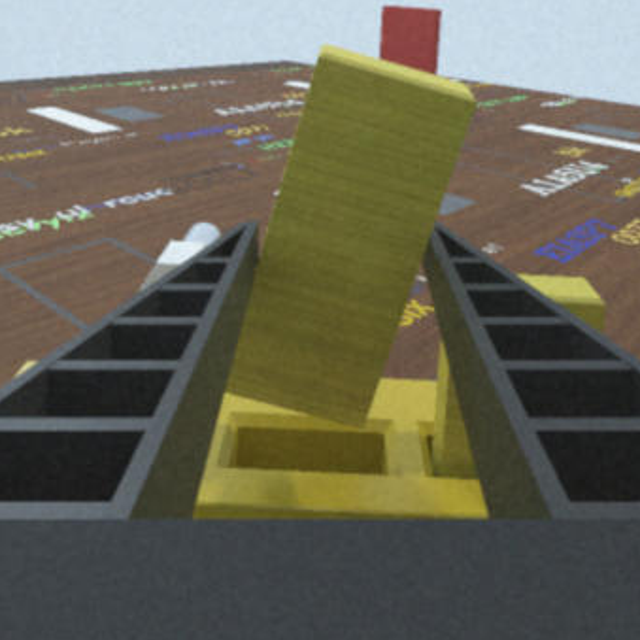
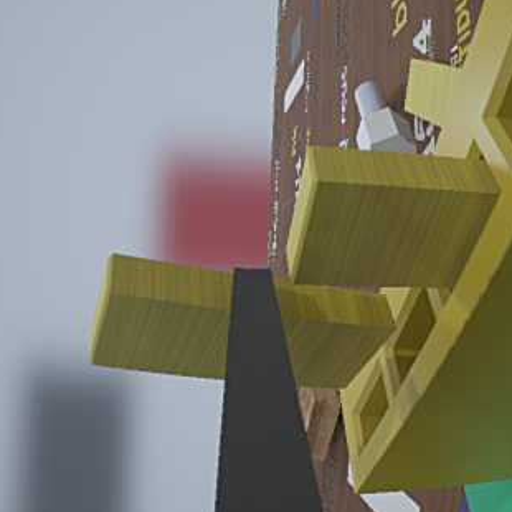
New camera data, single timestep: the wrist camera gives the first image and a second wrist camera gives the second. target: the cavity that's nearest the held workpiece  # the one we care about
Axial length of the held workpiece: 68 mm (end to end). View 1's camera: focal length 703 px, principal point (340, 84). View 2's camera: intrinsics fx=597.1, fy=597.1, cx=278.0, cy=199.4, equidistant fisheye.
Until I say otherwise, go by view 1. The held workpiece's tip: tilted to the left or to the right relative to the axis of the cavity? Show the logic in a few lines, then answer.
Tip at (293, 395)
50 mm back along its center line: (367, 163)
If it were straight, that would be at (304, 146)
The difference has a component of 62.9 px to the right
At about 5.44 px/mm, that's 62.9 / 5.44 = 11.6 mm
Its back end leans asin(11.6 / 50) = 13° that way, so its tip points to the left
Answer: Left
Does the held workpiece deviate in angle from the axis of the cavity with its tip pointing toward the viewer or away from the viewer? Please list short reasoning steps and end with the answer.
If it were straight, the held workpiece would be seen about 58° from end-on
It's seen about 54° from end-on
Its back end leans 58 - 54 = 4° toward the viewer, so its tip points away from the viewer
Answer: Away
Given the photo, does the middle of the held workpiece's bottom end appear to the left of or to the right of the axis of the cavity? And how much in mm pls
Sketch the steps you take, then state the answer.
Tip at (293, 395), cavity at (309, 441)
Gap along the axis ≈ 9.8 mm
Pushed straight in, it lands at (291, 440)
Its miss has a component of 18.7 px to the left
Scale that way ≈ 5.04 px/mm
Offset = 18.7 / 5.04 = 3.7 mm
Answer: Left, 3.7 mm
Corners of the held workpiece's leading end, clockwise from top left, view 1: (232, 363), (357, 397), (357, 427), (224, 392)
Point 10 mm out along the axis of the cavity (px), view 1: (312, 395)
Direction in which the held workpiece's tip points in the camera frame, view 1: [-0.28, 0.94, 0.21]
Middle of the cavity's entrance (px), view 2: (406, 336)
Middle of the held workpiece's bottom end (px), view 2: (367, 344)
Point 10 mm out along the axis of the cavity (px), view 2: (370, 336)
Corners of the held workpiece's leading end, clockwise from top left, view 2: (387, 299), (396, 328), (348, 385), (341, 357)
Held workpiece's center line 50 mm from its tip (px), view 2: (176, 323)
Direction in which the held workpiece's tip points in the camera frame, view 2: [0.92, 0.18, 0.34]
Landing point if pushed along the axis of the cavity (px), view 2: (402, 344)
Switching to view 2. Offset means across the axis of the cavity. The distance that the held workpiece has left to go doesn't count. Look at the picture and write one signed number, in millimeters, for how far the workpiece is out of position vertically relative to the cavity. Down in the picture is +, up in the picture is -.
+2.1 mm
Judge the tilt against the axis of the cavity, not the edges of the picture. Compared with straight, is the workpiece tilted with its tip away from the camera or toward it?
It's tilted with its tip away from the camera.
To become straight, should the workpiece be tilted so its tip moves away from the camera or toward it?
It should be tilted so its tip moves toward the camera.
